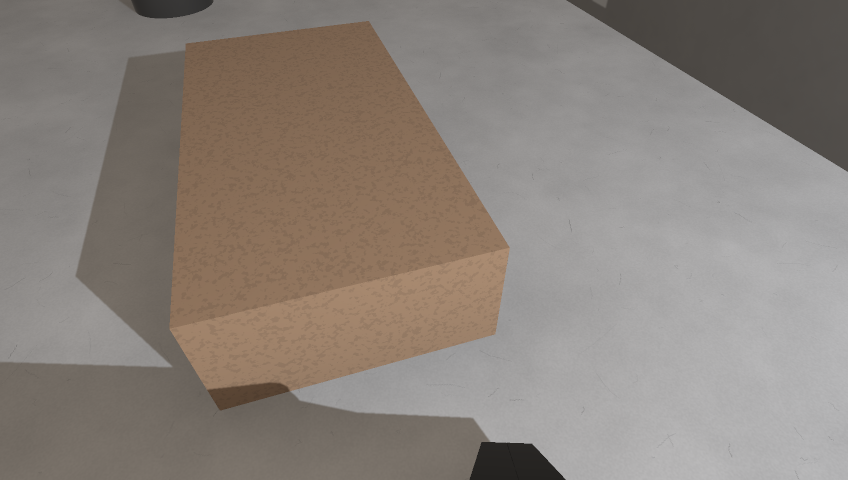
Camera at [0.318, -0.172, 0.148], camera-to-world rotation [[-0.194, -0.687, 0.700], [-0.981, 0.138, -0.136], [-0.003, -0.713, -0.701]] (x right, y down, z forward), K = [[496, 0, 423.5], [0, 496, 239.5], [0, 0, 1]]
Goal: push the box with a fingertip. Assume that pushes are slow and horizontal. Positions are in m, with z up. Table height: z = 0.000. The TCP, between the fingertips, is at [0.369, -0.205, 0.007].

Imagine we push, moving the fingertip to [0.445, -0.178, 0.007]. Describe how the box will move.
It slides along with almost no turn.
